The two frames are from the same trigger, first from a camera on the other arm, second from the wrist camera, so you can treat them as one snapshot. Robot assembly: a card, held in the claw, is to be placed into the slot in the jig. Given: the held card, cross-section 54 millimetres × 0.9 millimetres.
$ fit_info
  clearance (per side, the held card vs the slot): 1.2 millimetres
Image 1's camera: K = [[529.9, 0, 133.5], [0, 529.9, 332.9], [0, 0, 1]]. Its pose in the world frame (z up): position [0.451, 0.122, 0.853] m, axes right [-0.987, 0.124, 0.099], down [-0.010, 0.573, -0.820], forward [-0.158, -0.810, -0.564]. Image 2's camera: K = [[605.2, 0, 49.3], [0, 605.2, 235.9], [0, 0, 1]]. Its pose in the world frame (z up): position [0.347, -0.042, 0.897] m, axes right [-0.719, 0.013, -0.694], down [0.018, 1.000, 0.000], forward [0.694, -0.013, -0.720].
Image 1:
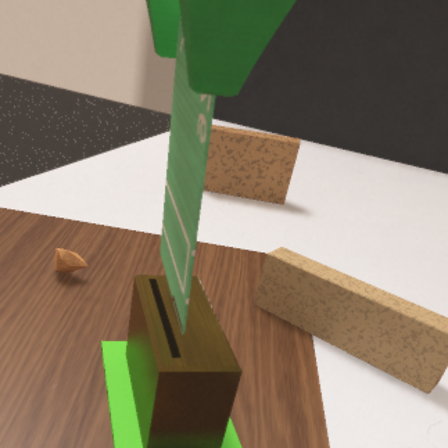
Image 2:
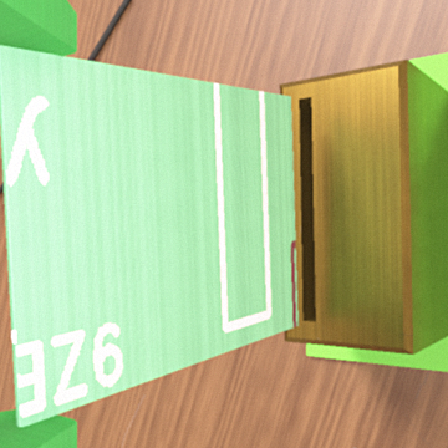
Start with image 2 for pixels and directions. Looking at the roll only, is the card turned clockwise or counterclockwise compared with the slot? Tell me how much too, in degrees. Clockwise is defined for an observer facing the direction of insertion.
1° clockwise
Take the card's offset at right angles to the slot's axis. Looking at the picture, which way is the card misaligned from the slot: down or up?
Down
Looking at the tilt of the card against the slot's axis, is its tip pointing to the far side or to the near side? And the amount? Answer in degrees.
3° to the near side
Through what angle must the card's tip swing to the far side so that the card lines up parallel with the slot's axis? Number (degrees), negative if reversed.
3
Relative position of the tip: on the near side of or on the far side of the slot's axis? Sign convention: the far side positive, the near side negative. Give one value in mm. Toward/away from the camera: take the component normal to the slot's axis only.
-1.3
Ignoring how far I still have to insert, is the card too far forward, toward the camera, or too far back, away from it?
It's too far forward.
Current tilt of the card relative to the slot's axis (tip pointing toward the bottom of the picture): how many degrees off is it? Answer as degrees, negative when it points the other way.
-4
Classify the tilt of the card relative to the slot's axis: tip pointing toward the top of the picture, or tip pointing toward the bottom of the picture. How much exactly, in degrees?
4° up
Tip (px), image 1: (170, 289)
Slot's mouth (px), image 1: (163, 314)
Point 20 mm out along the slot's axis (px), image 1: (170, 268)
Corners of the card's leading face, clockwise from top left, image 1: (160, 254), (162, 254), (183, 331), (181, 331)
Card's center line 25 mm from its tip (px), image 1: (176, 230)
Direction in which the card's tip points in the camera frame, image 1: [-0.04, 0.78, 0.63]
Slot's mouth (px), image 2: (307, 209)
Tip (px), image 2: (293, 212)
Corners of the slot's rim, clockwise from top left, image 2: (298, 98), (311, 96), (316, 321), (302, 320)
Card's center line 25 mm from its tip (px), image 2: (237, 217)
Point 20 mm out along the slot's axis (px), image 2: (273, 206)
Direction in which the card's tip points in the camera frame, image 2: [0.74, -0.07, 0.67]
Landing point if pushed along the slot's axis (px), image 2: (312, 213)
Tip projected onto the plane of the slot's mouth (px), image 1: (166, 315)
